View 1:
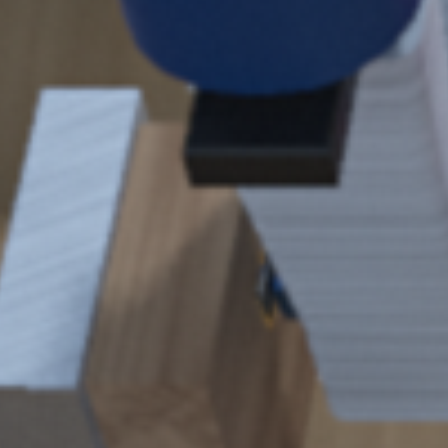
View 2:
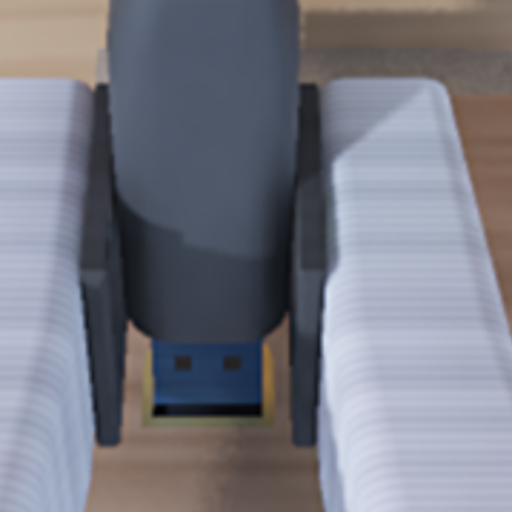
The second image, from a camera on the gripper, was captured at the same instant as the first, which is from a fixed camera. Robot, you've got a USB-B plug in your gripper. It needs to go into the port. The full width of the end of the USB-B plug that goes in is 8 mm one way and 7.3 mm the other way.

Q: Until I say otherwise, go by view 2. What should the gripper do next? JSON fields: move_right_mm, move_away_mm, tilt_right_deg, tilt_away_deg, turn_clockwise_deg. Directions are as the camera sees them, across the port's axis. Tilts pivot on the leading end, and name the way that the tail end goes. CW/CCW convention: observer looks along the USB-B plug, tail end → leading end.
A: {"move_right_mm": 0.0, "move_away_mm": 0.1, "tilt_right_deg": 0, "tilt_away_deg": 0, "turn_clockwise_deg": 0}
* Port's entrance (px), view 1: x=269, y=281
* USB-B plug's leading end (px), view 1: x=282, y=281
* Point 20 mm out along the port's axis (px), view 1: x=442, y=282
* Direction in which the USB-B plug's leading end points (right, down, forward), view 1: [-0.99, 0.01, 0.13]
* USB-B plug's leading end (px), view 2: x=208, y=359
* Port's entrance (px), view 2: x=208, y=370
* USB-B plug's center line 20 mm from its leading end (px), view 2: x=206, y=198
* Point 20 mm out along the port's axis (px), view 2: x=205, y=211
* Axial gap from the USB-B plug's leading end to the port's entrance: 1.6 mm
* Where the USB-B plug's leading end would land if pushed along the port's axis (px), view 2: x=208, y=371
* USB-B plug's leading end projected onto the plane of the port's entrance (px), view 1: x=269, y=281
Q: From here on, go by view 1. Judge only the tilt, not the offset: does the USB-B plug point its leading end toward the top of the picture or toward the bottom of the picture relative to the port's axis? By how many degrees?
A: 0 deg
